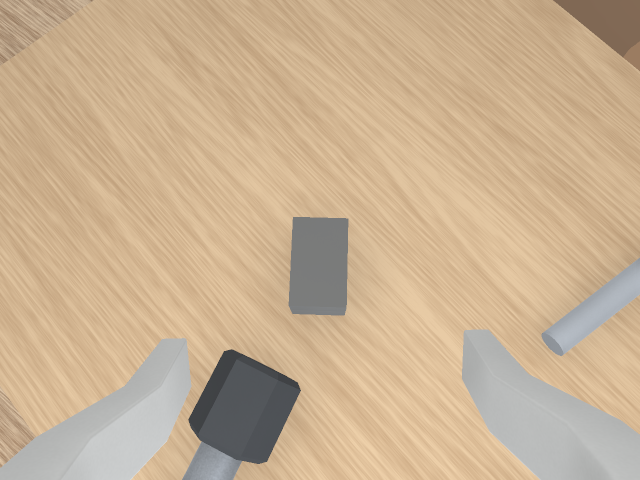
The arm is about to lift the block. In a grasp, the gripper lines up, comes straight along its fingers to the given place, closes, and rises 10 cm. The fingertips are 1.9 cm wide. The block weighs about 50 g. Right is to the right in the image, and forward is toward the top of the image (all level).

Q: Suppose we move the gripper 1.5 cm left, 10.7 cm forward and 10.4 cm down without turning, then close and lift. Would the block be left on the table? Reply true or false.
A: true
